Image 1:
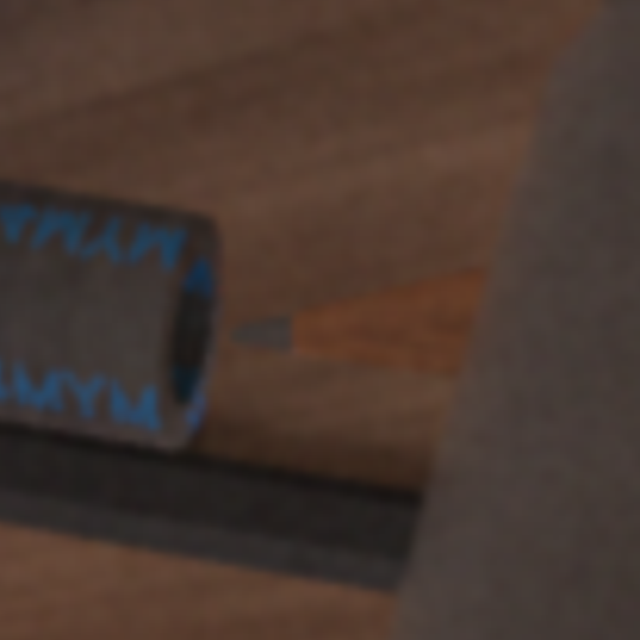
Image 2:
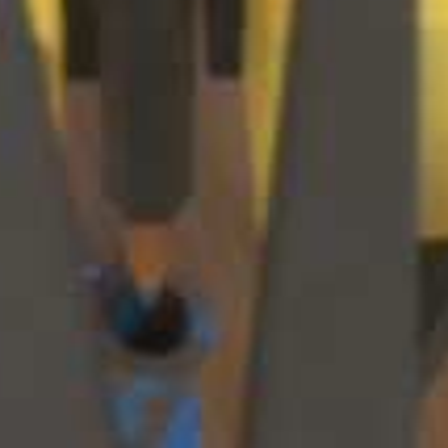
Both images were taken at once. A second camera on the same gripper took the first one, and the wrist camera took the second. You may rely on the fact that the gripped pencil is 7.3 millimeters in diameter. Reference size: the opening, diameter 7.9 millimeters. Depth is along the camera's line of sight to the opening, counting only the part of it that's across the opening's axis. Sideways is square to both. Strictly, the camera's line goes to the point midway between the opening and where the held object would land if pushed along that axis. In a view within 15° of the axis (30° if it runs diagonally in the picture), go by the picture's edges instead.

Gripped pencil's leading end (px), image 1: [231, 335]
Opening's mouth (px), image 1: [192, 331]
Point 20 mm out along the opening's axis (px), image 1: [569, 392]
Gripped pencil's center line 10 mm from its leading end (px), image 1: [413, 327]
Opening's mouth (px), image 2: [148, 315]
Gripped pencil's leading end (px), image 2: [148, 303]
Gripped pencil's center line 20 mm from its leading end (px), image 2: [148, 156]
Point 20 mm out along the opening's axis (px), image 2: [210, 177]
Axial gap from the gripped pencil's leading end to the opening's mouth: 2.3 mm
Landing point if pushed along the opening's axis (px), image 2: [142, 318]
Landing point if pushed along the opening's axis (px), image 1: [189, 327]
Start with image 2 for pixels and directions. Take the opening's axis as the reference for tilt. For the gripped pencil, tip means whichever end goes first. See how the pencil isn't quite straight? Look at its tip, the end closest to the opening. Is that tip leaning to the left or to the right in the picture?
Right
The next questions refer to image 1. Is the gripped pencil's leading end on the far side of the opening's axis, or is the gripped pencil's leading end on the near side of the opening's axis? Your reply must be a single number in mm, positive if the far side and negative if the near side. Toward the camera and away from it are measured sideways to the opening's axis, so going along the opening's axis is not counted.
-0.7
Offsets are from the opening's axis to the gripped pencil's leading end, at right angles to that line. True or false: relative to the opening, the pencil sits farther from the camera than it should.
False
